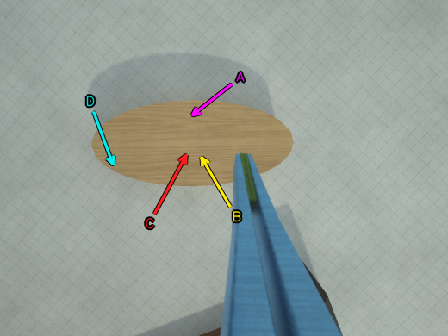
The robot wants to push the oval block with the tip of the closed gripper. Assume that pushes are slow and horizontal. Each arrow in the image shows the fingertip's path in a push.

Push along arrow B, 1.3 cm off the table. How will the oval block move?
It slides along with almost no turn.

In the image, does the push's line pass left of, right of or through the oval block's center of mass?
Through it

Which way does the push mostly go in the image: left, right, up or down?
up
